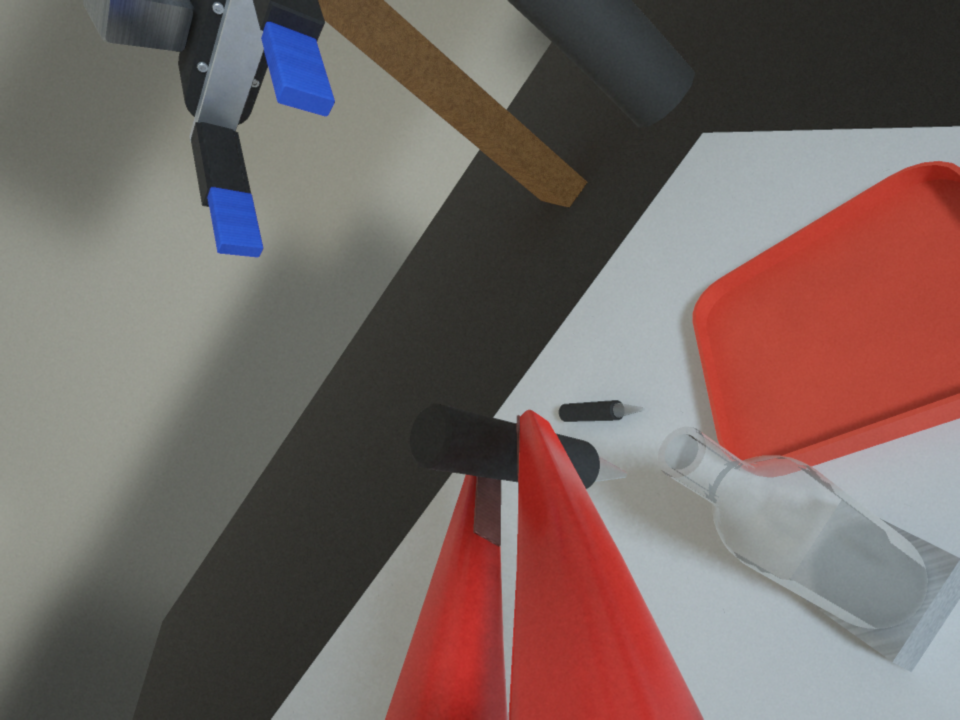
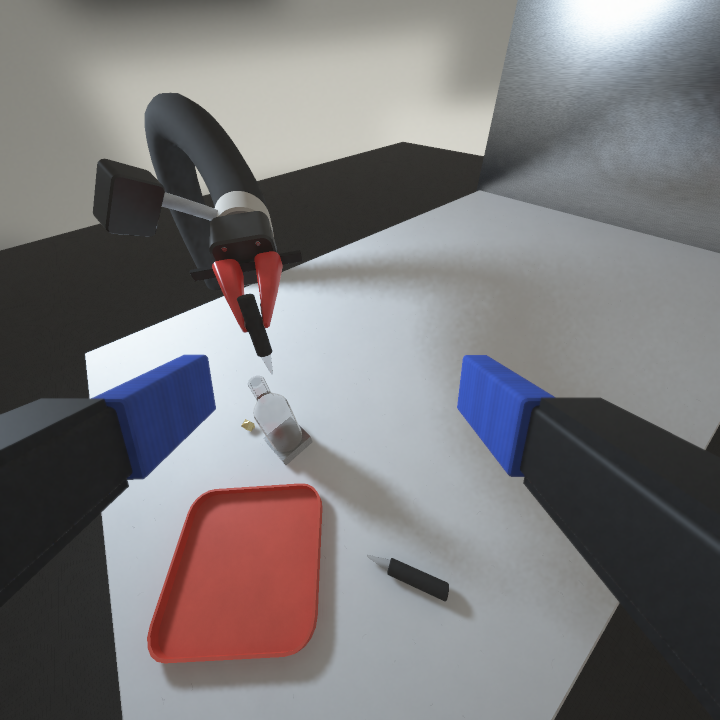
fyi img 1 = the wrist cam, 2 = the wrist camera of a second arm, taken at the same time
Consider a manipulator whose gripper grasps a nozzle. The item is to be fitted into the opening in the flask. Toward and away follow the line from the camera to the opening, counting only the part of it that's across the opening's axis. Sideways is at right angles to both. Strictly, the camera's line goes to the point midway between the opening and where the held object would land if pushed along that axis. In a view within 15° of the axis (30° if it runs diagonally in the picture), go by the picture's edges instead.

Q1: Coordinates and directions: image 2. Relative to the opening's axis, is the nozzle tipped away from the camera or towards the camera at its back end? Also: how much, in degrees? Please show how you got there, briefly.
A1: Tip at (272, 373)
50 mm back along its center line: (256, 328)
If it were straight, that would be at (255, 337)
The difference has a component of 10.6 px away from the camera
At about 0.7 px/mm, that's 10.6 / 0.7 = 15.1 mm
Its back end leans asin(15.1 / 50) = 18° that way, so its tip points towards the camera
So: away, 18 degrees
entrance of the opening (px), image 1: (681, 451)
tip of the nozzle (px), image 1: (624, 474)
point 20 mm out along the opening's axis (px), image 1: (639, 423)
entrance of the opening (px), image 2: (256, 381)
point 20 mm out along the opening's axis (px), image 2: (248, 369)
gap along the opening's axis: 5.8 mm
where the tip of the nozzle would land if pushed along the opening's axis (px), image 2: (273, 377)
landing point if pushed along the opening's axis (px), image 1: (636, 481)

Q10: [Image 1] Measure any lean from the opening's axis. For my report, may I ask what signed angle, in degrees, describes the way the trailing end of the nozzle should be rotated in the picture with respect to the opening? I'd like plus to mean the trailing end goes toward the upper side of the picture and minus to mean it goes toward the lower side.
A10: +10°

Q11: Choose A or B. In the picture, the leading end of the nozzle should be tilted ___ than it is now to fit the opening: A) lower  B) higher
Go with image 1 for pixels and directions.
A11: A
